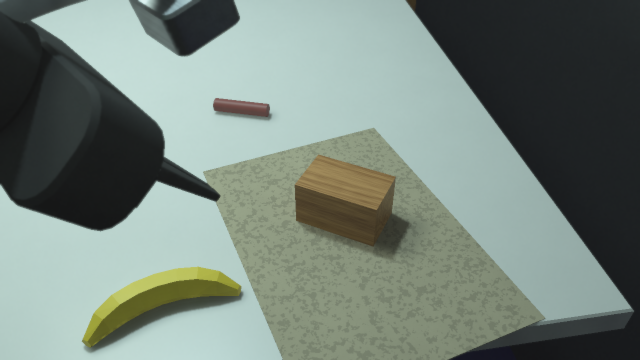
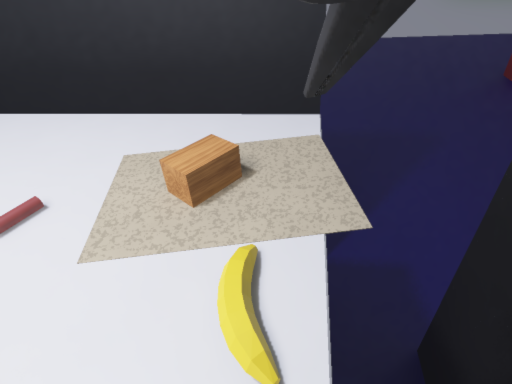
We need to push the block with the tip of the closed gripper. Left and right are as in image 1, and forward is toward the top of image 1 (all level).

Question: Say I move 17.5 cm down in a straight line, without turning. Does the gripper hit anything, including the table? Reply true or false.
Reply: true
